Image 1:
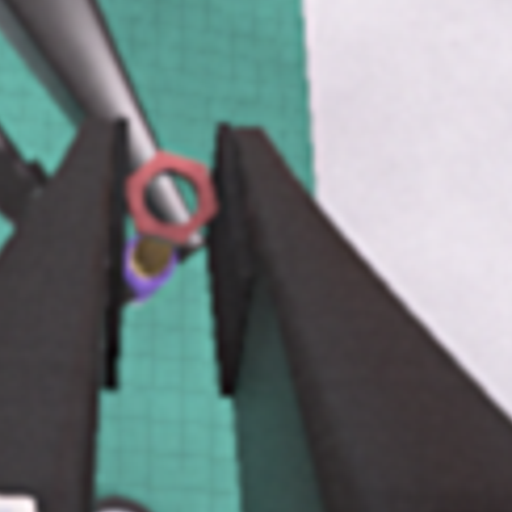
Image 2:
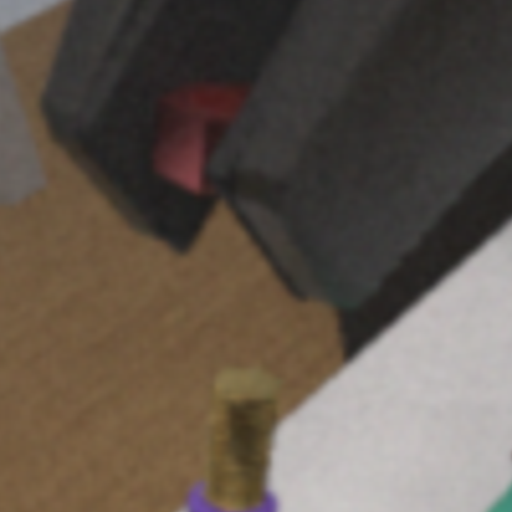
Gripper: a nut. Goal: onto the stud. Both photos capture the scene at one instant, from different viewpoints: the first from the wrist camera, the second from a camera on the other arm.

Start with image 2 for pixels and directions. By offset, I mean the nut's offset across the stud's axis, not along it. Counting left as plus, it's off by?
3.1 mm
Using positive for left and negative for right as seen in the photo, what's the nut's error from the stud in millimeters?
+3.1 mm
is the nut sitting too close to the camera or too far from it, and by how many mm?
too close to the camera, 3.0 mm
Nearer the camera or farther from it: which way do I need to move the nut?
Farther from it.
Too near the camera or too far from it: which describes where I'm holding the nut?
Too near the camera.
